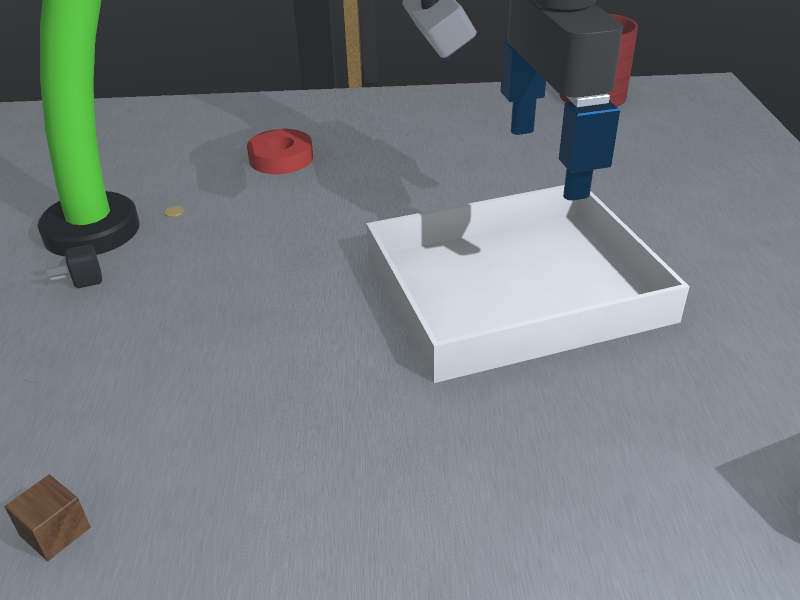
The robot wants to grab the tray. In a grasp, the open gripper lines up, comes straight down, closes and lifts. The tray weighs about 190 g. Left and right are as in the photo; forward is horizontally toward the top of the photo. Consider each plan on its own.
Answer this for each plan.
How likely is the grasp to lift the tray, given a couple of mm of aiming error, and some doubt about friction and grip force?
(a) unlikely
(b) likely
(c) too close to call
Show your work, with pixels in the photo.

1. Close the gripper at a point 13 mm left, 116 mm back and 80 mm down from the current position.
Open fingertips: (519, 291) and (570, 376)
Their height above the table: 25 mm
Way in: clear.
The fingers overlap it by 11 mm from their tips.
They meet a corner or a slope.
That's too steep for friction to hold.
Answer: a

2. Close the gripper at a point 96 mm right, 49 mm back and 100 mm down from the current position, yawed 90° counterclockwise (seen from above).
Open fingertips: (604, 305) and (716, 285)
Their height above the table: 5 mm
Way in: clear.
The fingers overlap it by 31 mm from their tips.
Width at the pads: 4 mm
Once gripped, the pads press on it about 5° from head-on.
Weight: about 190 g
Center of mass: (515, 278), 118 mm horizontally from the middle of where it's gripped
The pads can hold that.
Answer: b

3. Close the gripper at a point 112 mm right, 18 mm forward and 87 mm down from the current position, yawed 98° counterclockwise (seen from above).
Open fingertips: (613, 250) and (709, 224)
Their height above the table: 18 mm
Way in: clear.
The fingers overlap it by 18 mm from their tips.
Width at the pads: 4 mm
Once gripped, the pads press on it head-on.
Weight: about 190 g
Center of mass: (515, 278), 104 mm horizontally from the middle of where it's gripped
The pads can hold that.
Answer: b

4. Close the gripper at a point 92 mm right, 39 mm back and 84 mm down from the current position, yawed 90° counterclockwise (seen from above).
Open fingertips: (598, 282) and (711, 263)
Their height above the table: 21 mm
Way in: clear.
The fingers overlap it by 15 mm from their tips.
Width at the pads: 4 mm
Once gripped, the pads press on it head-on.
Weight: about 190 g
Center of mass: (515, 278), 114 mm horizontally from the middle of where it's gripped
The pads can hold that.
Answer: b

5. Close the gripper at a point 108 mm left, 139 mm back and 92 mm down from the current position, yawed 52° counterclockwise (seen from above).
Open fingertips: (356, 348) and (483, 385)
Their height above the table: 13 mm
Way in: clear.
The fingers overlap it by 24 mm from their tips.
They meet a corner or a slope.
That's too steep for friction to hold.
Answer: a
